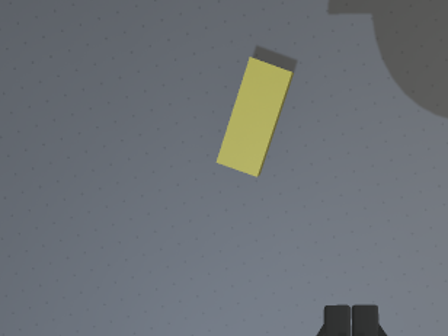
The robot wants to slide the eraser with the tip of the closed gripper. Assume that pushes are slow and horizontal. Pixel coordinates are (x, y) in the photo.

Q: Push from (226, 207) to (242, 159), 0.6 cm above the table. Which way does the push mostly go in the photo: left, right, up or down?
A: up

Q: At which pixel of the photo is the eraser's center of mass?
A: (255, 117)

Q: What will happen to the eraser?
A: It slides along with almost no turn.
